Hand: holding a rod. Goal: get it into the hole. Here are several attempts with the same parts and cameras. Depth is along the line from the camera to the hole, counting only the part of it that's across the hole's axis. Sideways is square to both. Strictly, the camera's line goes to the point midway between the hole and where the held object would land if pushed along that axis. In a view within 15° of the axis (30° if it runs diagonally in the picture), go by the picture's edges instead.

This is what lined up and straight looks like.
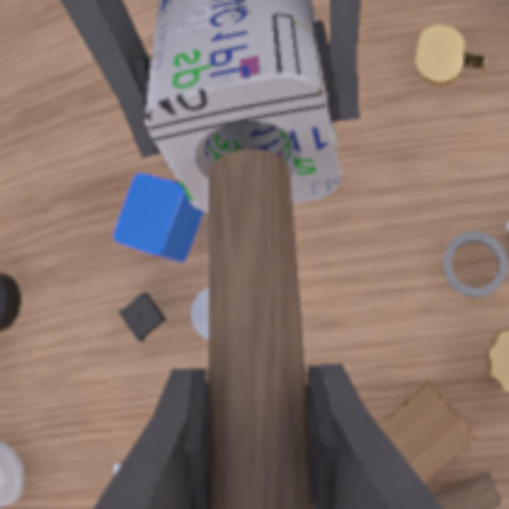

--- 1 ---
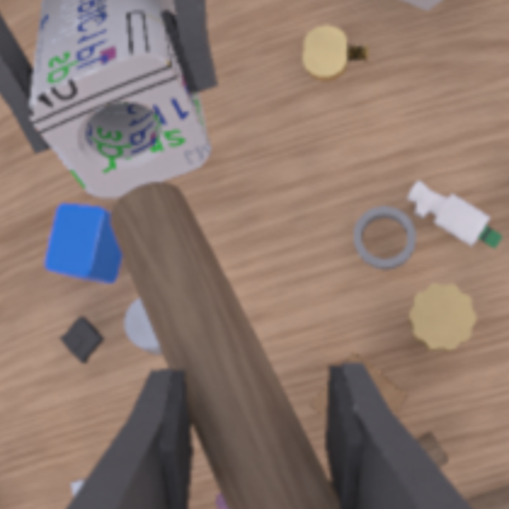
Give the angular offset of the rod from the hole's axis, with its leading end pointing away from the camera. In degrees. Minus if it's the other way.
4

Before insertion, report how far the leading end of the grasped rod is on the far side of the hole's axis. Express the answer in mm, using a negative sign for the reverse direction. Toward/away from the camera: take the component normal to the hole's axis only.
-2

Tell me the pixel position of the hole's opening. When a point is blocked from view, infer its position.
[123, 136]

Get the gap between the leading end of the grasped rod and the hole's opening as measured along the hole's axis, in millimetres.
28 mm

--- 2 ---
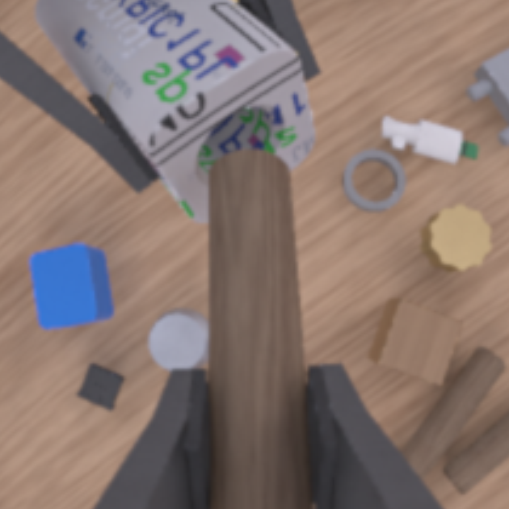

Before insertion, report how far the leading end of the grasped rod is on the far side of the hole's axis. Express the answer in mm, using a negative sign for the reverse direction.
1

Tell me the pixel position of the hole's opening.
[241, 147]

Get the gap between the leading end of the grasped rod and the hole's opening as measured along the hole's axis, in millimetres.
6 mm

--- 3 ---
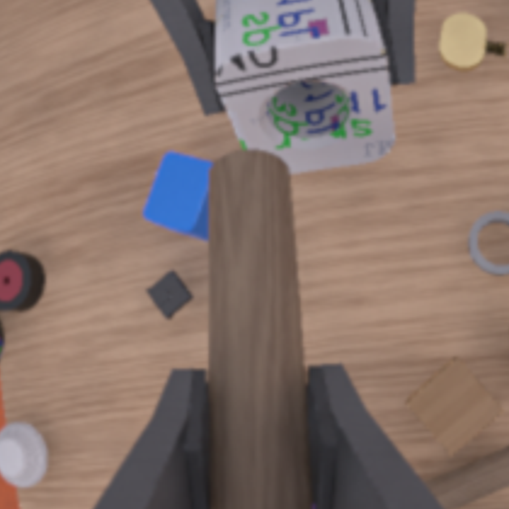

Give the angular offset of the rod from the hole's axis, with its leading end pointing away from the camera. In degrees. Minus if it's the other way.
0

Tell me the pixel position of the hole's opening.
[309, 116]

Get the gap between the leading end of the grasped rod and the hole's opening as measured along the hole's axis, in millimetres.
16 mm

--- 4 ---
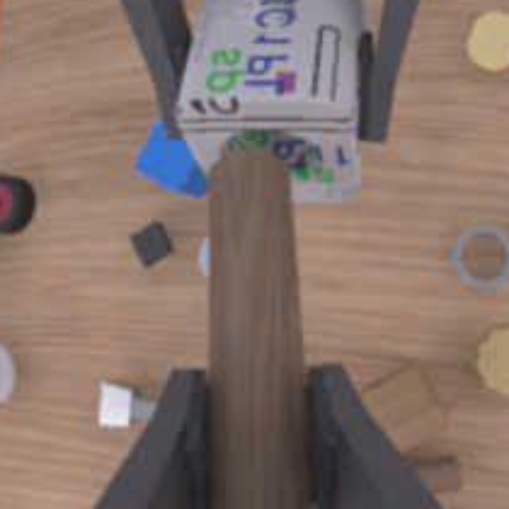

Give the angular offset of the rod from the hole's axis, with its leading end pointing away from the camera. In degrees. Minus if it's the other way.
9

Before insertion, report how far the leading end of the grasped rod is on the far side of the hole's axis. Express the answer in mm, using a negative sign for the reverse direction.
-2

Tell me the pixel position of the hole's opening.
[271, 159]

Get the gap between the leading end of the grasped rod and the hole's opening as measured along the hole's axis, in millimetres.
5 mm

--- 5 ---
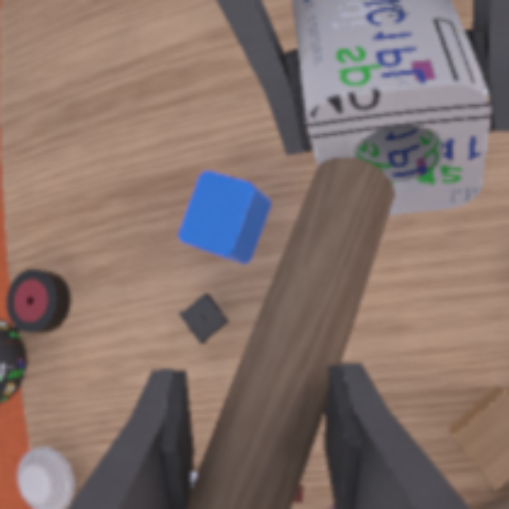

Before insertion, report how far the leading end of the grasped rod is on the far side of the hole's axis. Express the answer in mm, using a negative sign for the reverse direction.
1

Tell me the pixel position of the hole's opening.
[400, 161]

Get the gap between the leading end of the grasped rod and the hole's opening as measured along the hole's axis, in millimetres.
3 mm

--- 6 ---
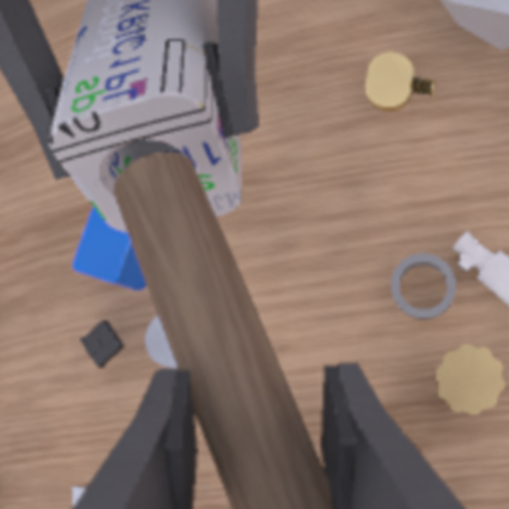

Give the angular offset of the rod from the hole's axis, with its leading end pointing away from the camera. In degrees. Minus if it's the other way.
-5

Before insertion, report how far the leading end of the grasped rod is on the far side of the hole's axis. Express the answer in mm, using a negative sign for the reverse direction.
-12

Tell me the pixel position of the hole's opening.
[148, 174]

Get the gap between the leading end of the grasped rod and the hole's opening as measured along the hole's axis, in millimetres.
11 mm

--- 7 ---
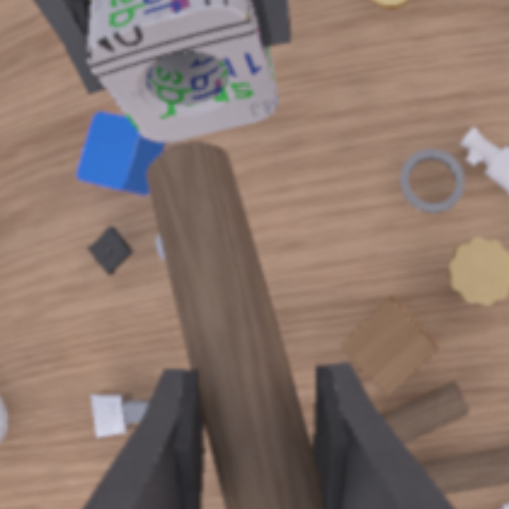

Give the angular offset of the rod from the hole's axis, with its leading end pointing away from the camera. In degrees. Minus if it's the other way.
1

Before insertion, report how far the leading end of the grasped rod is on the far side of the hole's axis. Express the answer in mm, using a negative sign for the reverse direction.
-4

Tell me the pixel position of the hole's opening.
[187, 85]

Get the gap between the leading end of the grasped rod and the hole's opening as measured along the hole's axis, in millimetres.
26 mm
